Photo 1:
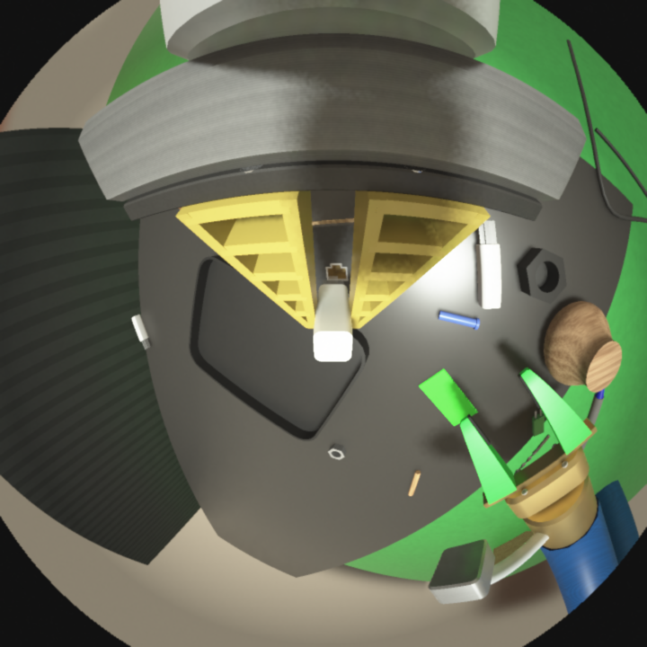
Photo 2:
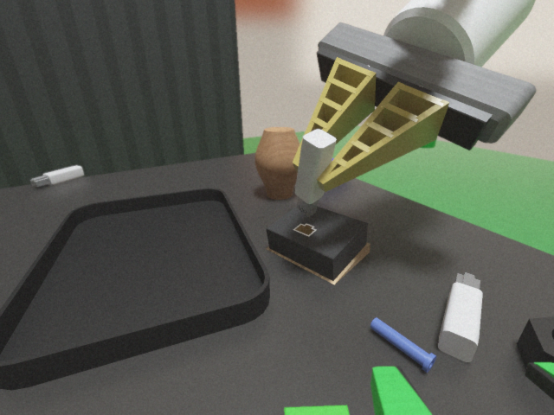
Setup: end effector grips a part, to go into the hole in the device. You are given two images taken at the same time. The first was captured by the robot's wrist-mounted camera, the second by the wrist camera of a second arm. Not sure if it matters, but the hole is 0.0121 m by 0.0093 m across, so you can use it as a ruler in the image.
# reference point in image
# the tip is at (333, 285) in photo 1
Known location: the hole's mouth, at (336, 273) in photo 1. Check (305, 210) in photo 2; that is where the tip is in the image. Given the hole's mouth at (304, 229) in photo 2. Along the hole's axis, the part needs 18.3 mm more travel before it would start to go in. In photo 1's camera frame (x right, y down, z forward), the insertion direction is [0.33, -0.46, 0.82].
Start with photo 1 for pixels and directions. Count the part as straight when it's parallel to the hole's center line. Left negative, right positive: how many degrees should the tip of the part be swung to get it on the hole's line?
18°
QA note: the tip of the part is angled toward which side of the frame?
Left
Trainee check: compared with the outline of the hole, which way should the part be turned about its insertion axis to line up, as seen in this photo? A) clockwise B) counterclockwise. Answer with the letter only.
B
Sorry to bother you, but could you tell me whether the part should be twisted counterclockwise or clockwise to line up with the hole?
Counterclockwise
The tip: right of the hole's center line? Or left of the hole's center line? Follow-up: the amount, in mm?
3.5 mm right
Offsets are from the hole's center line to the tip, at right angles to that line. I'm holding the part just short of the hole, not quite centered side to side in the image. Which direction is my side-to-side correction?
Leftward.
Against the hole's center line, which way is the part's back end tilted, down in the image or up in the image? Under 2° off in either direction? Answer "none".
down
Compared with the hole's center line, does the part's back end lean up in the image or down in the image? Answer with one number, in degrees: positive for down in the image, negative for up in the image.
3
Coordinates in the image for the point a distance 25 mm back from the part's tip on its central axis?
(333, 306)
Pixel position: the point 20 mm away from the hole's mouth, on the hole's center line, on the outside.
(326, 284)
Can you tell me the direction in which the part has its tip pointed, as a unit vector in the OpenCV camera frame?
[0.02, -0.53, 0.85]
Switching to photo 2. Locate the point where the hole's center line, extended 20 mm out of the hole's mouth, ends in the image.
(302, 206)
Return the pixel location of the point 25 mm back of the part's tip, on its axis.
(311, 182)
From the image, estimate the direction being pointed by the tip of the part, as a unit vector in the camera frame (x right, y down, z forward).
[-0.05, 0.68, 0.74]
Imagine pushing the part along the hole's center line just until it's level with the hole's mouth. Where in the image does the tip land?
(307, 232)
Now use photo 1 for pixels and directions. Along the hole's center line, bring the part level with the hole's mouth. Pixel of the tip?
(342, 275)
